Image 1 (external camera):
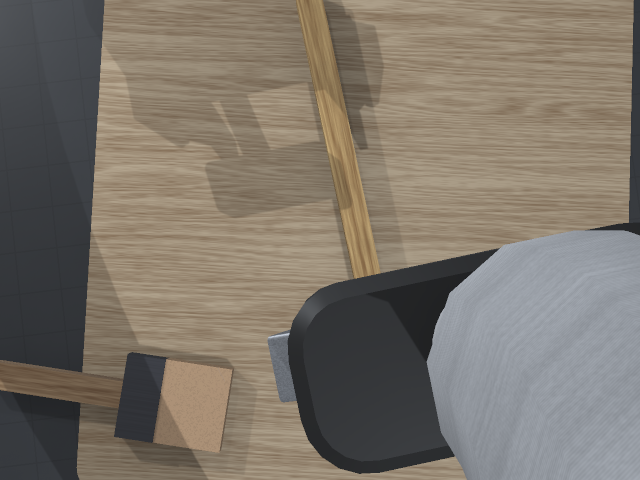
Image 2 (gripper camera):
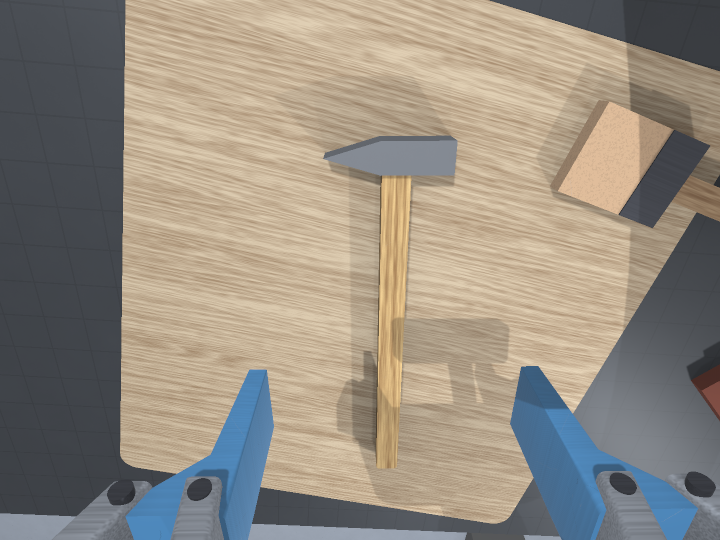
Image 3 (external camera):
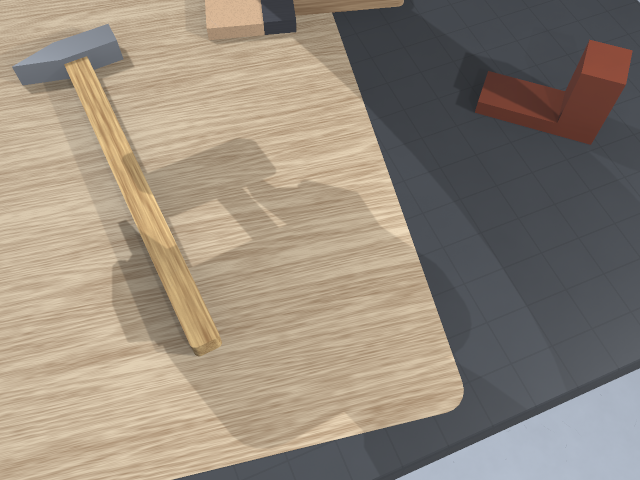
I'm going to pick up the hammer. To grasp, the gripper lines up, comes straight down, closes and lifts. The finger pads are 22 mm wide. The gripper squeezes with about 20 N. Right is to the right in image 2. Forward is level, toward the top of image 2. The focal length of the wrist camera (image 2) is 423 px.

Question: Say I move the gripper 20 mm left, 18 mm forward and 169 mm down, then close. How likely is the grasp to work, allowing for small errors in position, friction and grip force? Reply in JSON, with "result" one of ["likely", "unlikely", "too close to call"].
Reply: {"result": "unlikely"}
